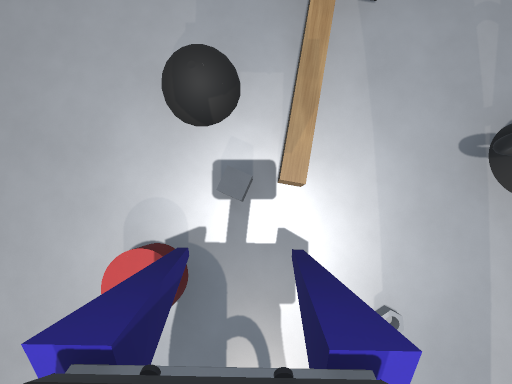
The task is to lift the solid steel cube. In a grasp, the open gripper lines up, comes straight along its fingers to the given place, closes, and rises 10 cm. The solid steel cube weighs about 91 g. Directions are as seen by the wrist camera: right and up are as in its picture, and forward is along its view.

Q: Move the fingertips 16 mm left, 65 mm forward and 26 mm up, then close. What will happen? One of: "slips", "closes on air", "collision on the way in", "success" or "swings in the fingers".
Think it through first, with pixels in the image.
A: Open fingertips: (193, 202) and (261, 202)
Their height above the table: 11 mm
Way in: clear.
The fingers overlap it by 4 mm from their tips.
They meet a corner or a slope.
That's too steep for friction to hold.
Answer: slips
